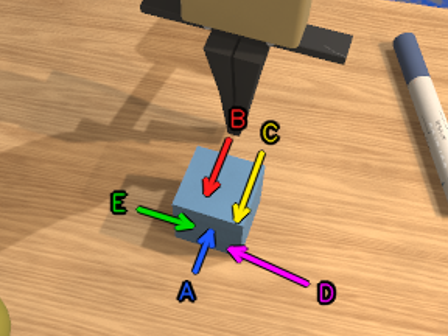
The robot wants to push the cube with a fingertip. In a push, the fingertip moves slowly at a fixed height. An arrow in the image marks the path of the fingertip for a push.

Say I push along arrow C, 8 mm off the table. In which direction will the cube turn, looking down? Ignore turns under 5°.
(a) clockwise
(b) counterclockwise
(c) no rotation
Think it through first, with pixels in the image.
The push goes from (261, 153) to (237, 219).
In the image, it goes mostly down.
The center of mass is at (219, 202). Projected to the push's height, it's at (218, 212).
The push's line passes right of the center of mass.
Pushing down, right of the center of mass, turns it clockwise.
Answer: a
